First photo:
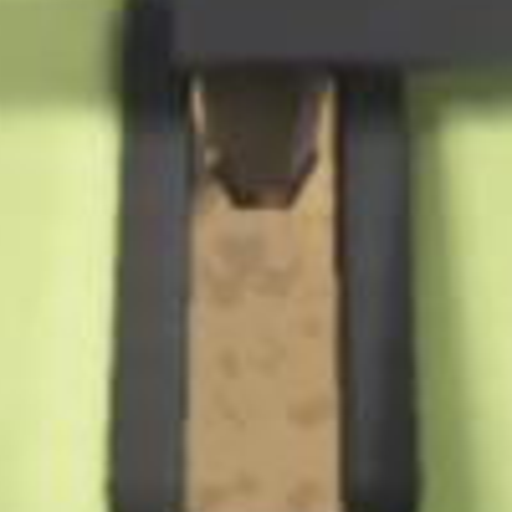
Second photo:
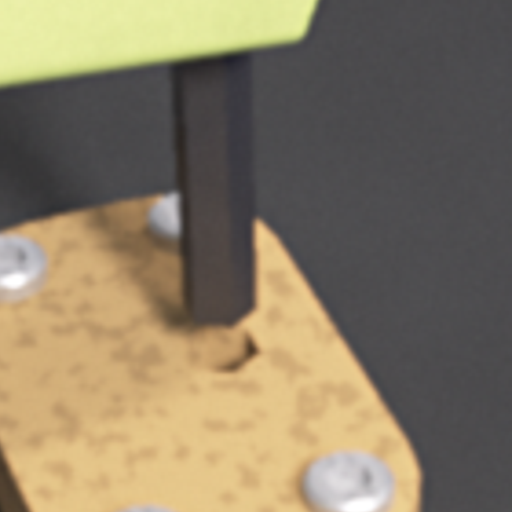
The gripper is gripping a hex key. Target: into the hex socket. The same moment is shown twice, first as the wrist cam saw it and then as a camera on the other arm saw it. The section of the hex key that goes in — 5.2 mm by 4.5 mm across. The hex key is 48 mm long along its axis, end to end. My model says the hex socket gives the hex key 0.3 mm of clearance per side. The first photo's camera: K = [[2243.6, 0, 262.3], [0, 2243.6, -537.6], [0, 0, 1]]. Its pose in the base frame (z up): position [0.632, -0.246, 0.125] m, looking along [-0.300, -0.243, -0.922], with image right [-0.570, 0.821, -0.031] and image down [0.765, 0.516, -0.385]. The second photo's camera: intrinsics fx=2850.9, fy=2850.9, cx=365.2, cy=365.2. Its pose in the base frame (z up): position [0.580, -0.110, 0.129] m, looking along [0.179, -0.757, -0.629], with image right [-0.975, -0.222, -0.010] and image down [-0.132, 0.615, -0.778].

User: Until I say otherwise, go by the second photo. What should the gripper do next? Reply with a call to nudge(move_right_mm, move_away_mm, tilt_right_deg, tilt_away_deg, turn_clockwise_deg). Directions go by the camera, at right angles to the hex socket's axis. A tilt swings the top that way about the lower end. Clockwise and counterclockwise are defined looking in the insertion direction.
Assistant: nudge(-0.3, 0.0, -1, 2, 0)
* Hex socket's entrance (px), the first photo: x=262, y=157
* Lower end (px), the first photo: x=262, y=144
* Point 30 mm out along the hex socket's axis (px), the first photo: x=238, y=78
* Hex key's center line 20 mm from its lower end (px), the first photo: x=262, y=93
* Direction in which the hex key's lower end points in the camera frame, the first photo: [0.00, 0.39, 0.92]
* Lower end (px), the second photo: x=220, y=309
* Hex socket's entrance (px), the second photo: x=218, y=348
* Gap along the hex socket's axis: 3 mm
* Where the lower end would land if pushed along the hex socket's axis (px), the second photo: x=222, y=348
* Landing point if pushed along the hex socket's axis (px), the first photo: x=264, y=152
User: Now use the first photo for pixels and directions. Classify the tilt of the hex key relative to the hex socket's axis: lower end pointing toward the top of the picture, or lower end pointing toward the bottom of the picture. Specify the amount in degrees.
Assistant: 0°
